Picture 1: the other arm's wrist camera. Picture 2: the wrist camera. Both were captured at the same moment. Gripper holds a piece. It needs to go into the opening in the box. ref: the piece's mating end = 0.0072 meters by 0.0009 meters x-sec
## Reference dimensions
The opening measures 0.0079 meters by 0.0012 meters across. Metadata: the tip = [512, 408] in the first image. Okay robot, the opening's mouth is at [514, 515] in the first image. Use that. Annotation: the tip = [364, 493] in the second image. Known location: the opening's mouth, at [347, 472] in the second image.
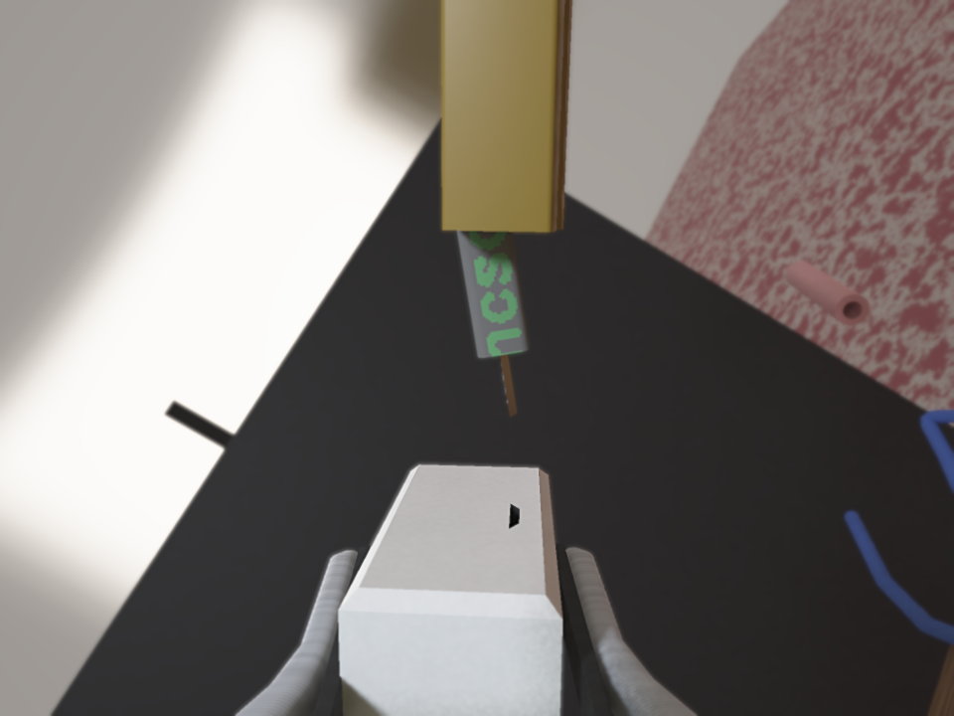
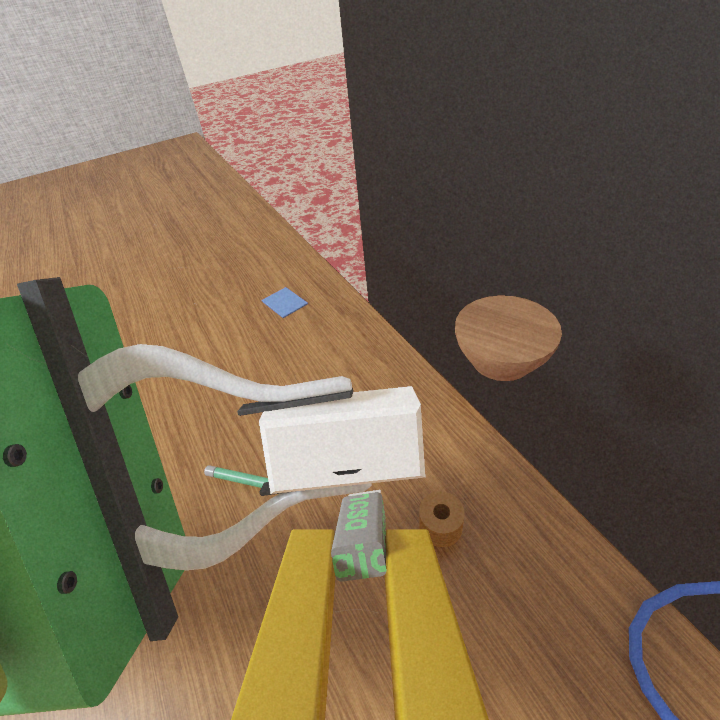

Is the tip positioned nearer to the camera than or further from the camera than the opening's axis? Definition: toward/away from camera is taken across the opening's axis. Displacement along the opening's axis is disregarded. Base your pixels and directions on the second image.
nearer
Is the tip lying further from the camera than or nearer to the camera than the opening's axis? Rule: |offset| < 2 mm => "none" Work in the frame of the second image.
none
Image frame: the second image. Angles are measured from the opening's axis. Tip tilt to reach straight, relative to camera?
9° toward the camera.
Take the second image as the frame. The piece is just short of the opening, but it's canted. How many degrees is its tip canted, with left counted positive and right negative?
-4°
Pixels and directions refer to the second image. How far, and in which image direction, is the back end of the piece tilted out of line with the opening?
4° to the left
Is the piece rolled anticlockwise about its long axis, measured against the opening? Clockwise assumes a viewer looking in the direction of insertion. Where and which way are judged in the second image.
yes
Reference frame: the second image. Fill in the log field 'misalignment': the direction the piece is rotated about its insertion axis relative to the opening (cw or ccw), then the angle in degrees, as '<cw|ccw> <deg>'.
ccw 4
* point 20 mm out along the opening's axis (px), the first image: [517, 344]
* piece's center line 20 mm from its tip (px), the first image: [485, 240]
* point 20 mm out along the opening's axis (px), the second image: [348, 519]
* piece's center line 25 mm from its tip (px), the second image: [359, 550]
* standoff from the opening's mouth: 11.7 mm
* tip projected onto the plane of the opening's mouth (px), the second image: [362, 468]
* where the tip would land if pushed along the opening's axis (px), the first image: [510, 503]
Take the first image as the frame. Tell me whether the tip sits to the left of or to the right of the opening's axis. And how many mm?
left, 0.5 mm
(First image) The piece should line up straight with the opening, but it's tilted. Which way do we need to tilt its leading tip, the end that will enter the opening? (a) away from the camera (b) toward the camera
b
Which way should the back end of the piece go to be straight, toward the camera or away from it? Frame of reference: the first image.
Away from the camera, by 4°.
